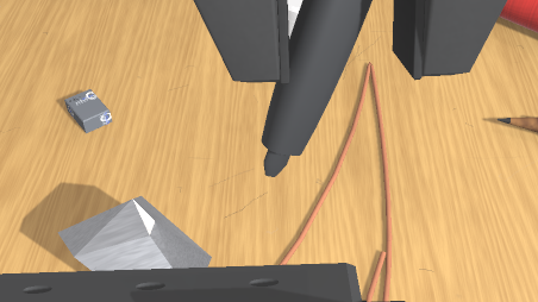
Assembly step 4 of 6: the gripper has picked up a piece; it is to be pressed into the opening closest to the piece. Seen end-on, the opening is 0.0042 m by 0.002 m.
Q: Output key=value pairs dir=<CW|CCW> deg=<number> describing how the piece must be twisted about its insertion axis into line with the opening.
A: dir=CW deg=26

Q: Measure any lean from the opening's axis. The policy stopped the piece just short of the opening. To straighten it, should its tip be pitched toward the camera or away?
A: Its tip should be pitched toward the camera.

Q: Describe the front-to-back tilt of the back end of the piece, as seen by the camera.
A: Leaning toward the camera

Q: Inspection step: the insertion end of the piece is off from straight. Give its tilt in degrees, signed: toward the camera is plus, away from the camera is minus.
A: -4°

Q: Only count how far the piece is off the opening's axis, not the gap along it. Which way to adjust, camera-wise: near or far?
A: Near.

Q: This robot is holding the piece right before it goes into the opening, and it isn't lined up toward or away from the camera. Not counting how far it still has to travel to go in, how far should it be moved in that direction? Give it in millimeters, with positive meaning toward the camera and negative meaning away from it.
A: +4.4 mm

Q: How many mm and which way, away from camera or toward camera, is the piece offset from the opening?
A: 4.4 mm away from the camera.

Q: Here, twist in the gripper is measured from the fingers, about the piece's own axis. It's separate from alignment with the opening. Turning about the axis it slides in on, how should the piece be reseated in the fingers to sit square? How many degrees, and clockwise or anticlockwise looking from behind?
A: 25 degrees clockwise

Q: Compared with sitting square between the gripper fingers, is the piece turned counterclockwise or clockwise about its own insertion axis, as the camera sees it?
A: Counterclockwise

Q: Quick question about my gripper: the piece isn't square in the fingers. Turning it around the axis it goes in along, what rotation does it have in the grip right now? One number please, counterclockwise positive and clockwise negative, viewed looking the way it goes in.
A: 25°

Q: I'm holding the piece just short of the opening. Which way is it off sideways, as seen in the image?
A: Right.

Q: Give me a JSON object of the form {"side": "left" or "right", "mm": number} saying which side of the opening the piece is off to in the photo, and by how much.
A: {"side": "right", "mm": 1.7}

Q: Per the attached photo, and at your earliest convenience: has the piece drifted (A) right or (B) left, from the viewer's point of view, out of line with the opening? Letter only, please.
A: A

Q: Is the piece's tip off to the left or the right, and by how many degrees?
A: The left, 22°
